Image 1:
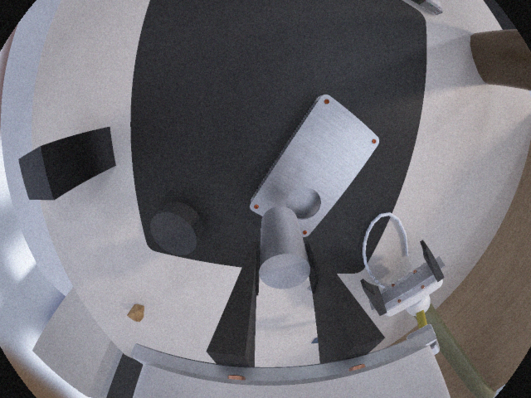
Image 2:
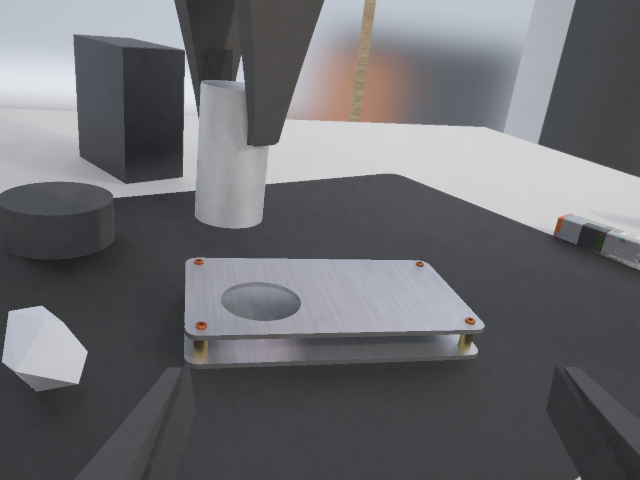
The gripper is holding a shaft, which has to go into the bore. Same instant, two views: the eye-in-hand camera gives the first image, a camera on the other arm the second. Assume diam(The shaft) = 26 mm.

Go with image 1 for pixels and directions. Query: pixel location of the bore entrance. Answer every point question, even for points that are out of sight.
(303, 204)
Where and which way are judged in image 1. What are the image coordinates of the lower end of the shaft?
(279, 222)
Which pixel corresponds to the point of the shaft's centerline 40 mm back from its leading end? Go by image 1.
(283, 260)
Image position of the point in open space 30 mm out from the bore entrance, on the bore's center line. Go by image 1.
(310, 223)
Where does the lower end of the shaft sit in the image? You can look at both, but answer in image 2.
(228, 216)
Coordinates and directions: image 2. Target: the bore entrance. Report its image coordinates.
(261, 300)
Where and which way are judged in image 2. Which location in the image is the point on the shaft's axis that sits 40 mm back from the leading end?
(236, 113)
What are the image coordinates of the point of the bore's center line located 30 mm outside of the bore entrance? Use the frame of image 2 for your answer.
(267, 227)
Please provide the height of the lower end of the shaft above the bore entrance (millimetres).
27.2 mm
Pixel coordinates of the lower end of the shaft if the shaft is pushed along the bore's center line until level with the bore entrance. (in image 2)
(225, 278)
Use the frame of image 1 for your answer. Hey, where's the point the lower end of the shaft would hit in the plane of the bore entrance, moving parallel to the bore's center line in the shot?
(277, 205)
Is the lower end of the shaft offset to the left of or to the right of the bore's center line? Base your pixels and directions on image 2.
Left
